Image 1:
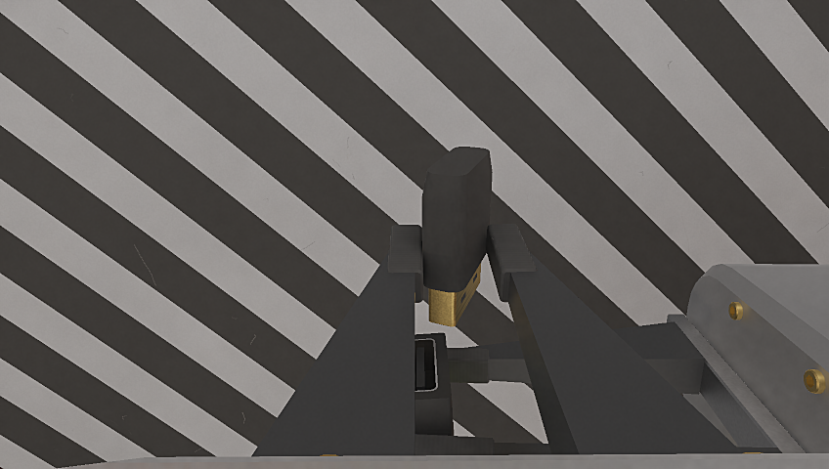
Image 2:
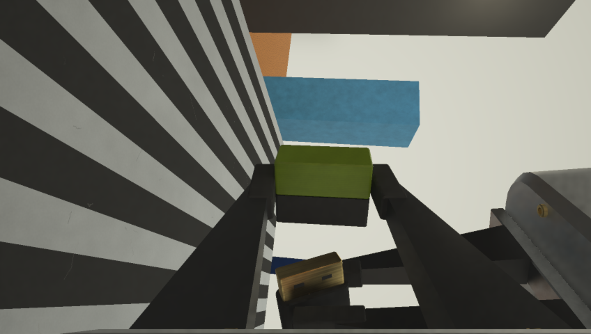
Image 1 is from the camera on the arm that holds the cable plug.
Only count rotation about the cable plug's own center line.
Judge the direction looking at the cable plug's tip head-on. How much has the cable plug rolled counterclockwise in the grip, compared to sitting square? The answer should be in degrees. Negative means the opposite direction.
22
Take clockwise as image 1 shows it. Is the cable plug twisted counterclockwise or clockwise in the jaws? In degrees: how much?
22° clockwise
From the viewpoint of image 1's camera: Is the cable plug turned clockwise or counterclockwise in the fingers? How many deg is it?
22° clockwise
